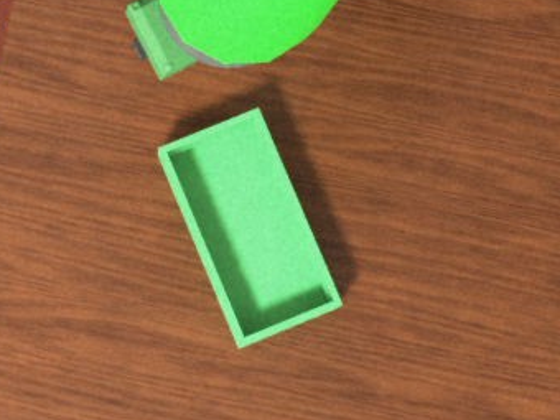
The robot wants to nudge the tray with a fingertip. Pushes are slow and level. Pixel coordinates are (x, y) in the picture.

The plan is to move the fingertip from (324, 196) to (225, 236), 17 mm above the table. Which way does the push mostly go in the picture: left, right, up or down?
left

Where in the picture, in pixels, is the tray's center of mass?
(248, 229)

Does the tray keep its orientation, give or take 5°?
Yes
